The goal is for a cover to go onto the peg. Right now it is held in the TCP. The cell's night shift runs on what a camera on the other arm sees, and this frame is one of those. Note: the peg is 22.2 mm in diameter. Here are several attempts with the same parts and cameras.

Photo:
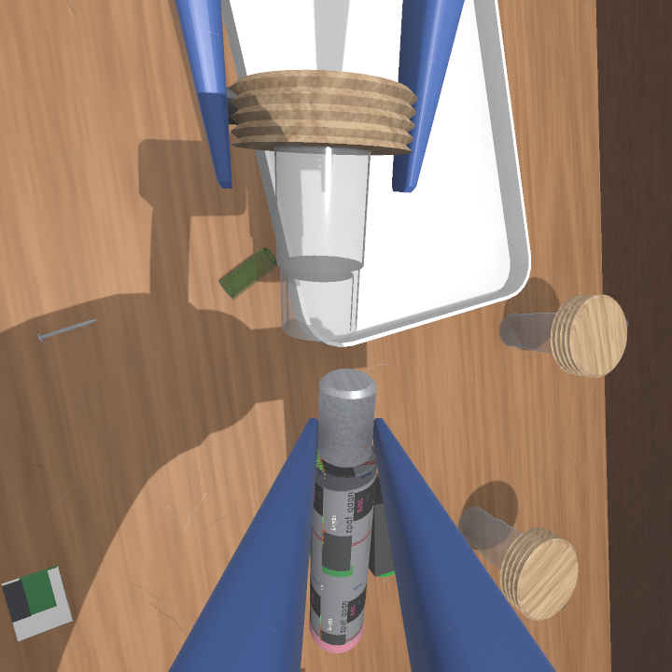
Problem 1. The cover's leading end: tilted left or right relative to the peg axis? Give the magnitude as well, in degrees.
0°
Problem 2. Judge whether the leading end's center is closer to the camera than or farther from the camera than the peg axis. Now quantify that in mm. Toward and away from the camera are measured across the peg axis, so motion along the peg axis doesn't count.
4.0 mm closer
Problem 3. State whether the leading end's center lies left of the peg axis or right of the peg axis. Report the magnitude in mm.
11.2 mm left
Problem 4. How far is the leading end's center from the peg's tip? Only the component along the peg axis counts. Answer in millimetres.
22.6 mm

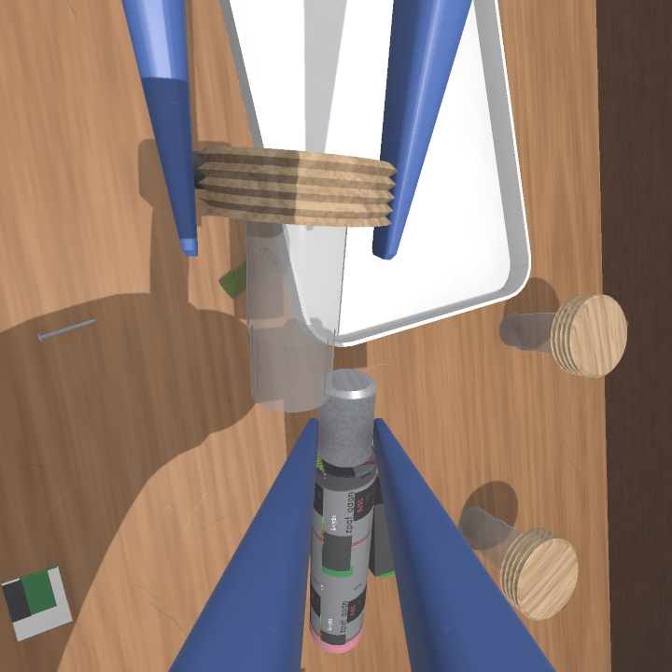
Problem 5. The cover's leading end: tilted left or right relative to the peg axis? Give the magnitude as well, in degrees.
2° left
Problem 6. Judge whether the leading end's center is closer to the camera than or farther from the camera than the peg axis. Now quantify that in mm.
18.1 mm closer
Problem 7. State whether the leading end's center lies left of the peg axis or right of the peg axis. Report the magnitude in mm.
20.2 mm left
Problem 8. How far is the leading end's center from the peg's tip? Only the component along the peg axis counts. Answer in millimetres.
4.8 mm

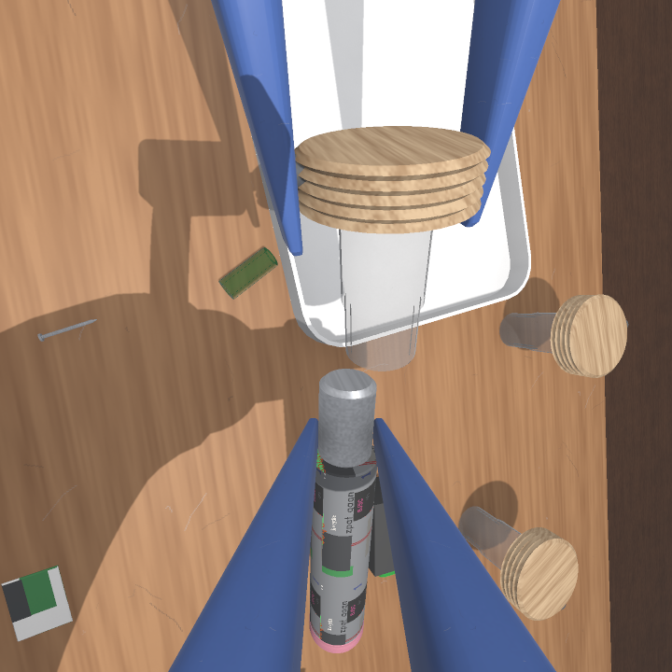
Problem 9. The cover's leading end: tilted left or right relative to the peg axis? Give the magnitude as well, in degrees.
2° right
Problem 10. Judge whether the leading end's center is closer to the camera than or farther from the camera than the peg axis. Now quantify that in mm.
4.3 mm farther
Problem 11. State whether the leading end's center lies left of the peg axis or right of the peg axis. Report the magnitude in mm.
11.5 mm right
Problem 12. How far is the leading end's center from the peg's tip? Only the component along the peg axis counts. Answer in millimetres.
11.9 mm
